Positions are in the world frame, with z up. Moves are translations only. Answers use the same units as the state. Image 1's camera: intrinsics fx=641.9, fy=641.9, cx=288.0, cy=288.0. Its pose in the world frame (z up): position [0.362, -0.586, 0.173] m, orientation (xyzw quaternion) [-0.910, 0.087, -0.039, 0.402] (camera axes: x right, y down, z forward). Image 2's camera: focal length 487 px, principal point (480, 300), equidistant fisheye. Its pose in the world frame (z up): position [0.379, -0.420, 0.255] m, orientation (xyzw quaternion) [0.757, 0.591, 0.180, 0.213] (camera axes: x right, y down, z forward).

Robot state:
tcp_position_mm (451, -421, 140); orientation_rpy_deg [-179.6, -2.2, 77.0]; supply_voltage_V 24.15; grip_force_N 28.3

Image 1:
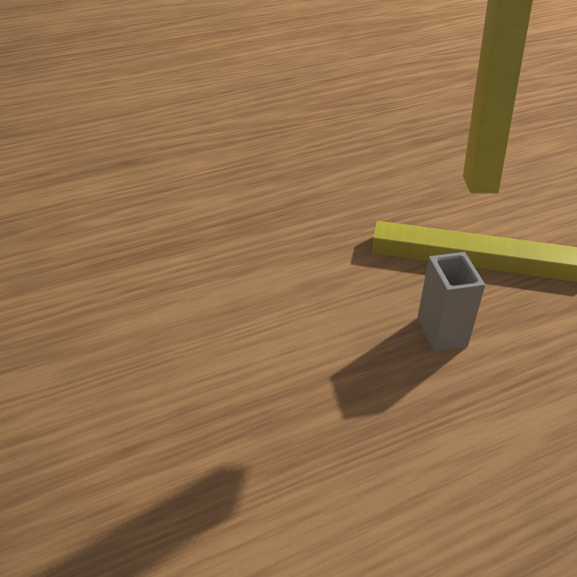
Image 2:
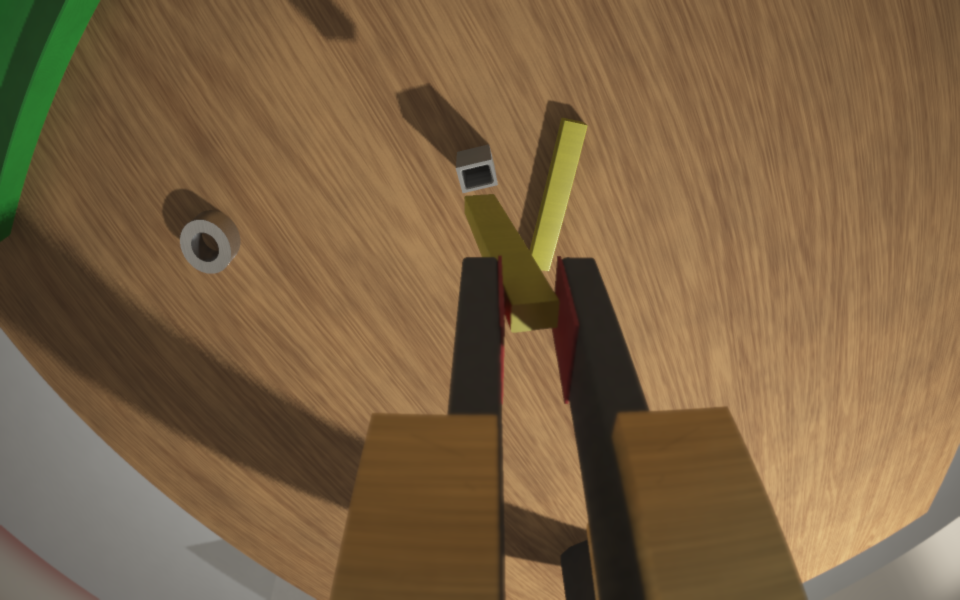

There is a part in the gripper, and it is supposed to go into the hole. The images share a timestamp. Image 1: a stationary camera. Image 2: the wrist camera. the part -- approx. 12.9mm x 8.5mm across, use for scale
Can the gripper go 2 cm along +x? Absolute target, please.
(471, -421, 140)
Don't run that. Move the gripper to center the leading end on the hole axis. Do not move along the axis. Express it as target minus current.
(-1, 0, 0)
